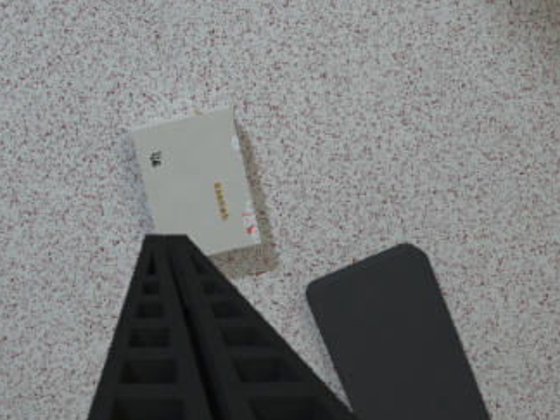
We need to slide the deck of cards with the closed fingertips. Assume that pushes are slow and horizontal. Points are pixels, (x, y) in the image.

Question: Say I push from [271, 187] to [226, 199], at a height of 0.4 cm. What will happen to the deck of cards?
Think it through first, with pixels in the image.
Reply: In the image, it goes mostly left.
The center of mass is at [194, 184].
The push's line passes below the center of mass.
Pushing left, below the center of mass, turns it clockwise.
Answer: It slides, and turns clockwise by about 15° (seen from above).
